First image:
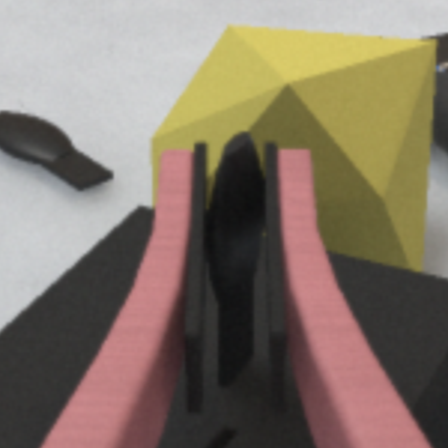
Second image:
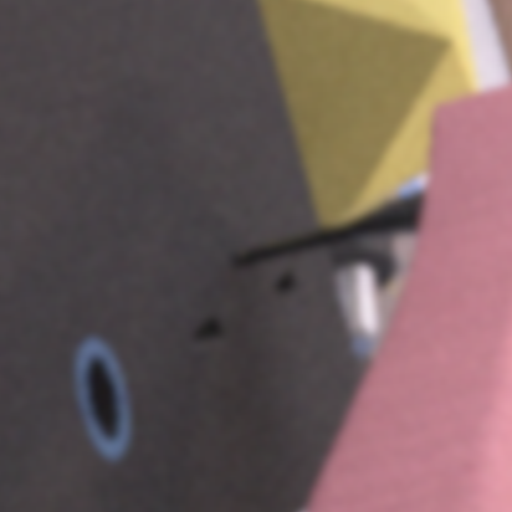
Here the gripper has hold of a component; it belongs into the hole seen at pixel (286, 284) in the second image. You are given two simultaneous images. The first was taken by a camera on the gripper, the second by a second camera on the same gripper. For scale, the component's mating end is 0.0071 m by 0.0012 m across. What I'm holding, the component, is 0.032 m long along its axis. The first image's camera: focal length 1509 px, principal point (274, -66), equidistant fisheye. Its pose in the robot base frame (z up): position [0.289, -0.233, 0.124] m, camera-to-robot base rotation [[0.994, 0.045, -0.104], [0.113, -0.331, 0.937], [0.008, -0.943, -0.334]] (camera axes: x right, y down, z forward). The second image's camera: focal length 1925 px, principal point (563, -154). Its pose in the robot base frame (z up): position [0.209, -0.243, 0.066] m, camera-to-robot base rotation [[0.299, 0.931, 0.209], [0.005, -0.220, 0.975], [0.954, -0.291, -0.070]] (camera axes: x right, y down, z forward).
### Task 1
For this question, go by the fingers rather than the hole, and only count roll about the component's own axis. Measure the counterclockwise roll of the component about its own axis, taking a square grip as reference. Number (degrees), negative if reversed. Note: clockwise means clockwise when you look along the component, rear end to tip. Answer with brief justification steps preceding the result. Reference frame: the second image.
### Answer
Across its tip, its midline runs from (242, 250) to (246, 264)
Square in the fingers, that would run from (242, 251) to (246, 262)
So it's rolled about 26° clockwise
So: -26
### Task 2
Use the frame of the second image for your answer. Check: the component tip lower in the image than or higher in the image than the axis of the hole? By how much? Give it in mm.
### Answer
higher, 3.4 mm
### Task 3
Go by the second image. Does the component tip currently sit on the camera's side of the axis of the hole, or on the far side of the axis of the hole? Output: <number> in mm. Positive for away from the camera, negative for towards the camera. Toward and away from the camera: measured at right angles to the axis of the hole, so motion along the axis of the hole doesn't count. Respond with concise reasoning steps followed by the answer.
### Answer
The second image: tip at (244, 257), hole at (286, 284)
The first image: tip at (236, 371), hole at (308, 330)
Let g be the gap along the axis, d the offset away from the second image's camera, and s the offset downward in the second image
s ≈ -3.4 mm
In the second image it looks -2.9 mm out along the axis: 0.96 g + 0.26 d = -2.9
In the first image it looks -8.4 mm across the axis (right is positive): 0.44 d + 0.9 s = -8.4
Solving: g = 0.3 mm, d = -12.1 mm
So: -12.1
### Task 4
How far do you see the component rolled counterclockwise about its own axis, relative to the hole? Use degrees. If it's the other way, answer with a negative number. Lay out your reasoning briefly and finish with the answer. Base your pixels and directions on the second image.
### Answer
Across its tip, its midline runs from (242, 250) to (246, 264)
Matched to the hole, that would run from (242, 250) to (246, 264)
So it's rolled about 0°
So: 0
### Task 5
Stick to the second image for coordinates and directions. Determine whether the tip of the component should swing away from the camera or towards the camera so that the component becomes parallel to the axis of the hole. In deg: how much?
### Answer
towards, 2°
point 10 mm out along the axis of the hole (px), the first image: (309, 262)
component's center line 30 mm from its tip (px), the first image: (236, 155)
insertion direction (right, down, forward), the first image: [-0.01, 0.94, 0.33]
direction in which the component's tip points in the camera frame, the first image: [-0.01, 0.92, 0.38]
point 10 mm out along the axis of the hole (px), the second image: (389, 255)
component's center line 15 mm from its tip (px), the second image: (408, 214)
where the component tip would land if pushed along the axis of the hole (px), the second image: (241, 258)
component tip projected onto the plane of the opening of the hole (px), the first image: (236, 373)
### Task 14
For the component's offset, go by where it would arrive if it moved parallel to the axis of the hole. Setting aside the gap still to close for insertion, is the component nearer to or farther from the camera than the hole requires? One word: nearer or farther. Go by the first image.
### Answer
nearer
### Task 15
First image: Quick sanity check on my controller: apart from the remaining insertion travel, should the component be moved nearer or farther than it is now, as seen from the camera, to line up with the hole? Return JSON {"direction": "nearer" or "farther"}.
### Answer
{"direction": "farther"}
